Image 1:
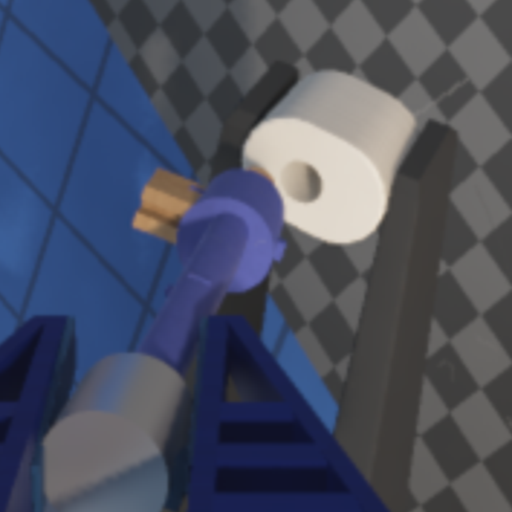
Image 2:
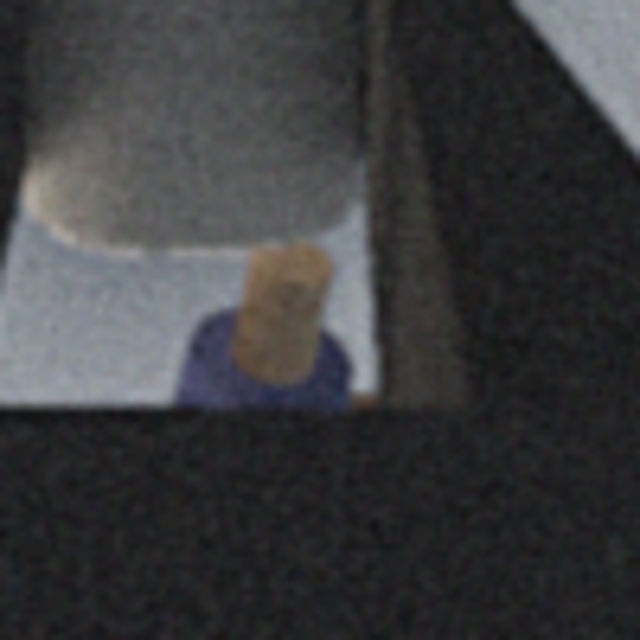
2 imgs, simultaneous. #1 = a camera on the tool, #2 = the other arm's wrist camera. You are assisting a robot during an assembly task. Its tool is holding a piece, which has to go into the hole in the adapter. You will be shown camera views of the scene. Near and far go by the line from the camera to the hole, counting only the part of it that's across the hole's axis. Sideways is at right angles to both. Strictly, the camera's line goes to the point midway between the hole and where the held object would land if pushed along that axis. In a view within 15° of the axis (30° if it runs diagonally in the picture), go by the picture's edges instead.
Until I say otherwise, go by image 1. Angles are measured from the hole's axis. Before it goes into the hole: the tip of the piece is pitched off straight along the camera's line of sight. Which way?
Away from the lens
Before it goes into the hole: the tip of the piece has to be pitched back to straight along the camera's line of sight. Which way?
Toward the lens
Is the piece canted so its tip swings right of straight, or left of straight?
Left
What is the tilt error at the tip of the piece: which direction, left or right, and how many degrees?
Left, 6°
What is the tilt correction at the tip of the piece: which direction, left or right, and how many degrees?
Right, 6°
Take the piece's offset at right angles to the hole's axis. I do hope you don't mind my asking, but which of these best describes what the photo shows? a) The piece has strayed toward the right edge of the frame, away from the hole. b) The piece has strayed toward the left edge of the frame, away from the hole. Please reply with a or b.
b
